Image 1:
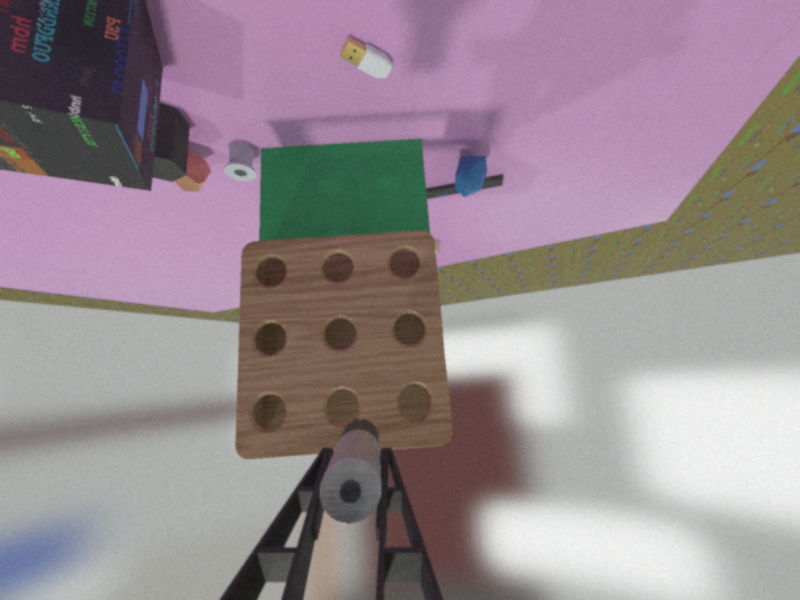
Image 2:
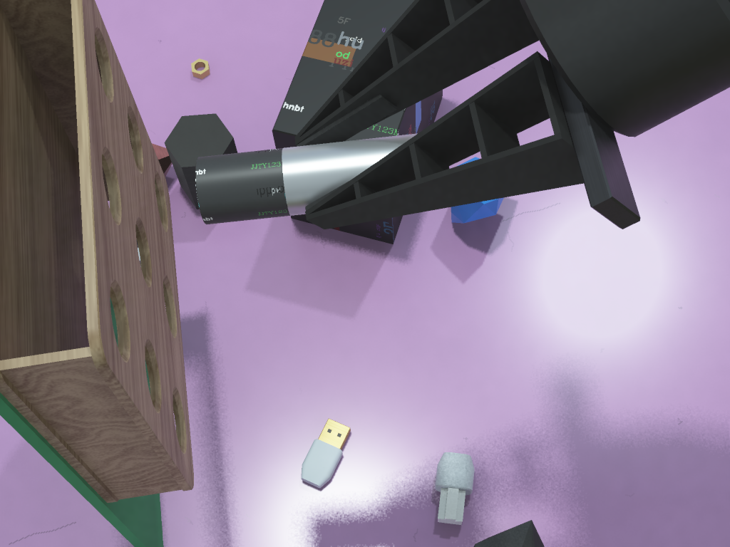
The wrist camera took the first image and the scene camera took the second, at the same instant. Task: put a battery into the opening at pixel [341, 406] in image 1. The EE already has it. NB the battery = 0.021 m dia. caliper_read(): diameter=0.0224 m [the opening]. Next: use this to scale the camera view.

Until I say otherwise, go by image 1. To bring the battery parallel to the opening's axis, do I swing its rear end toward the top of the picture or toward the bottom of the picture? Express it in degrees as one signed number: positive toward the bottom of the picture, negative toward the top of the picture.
-1.8
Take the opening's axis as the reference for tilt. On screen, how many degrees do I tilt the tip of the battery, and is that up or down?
1.8°, down
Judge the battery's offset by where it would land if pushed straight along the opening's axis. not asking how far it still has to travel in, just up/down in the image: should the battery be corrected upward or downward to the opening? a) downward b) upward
b
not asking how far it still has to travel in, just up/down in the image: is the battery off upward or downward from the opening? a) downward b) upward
a
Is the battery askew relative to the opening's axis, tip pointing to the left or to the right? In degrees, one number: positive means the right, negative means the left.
-4.3
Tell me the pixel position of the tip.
(360, 438)
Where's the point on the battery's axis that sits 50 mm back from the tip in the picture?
(354, 470)
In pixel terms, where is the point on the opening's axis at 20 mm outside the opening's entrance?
(335, 411)
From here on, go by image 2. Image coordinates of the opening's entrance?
(112, 186)
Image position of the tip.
(201, 191)
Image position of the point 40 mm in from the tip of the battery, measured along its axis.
(329, 177)
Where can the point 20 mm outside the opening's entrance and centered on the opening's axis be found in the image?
(172, 176)
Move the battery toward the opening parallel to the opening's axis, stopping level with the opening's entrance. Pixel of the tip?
(103, 205)
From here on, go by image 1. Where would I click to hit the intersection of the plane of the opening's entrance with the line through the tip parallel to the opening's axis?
(366, 427)
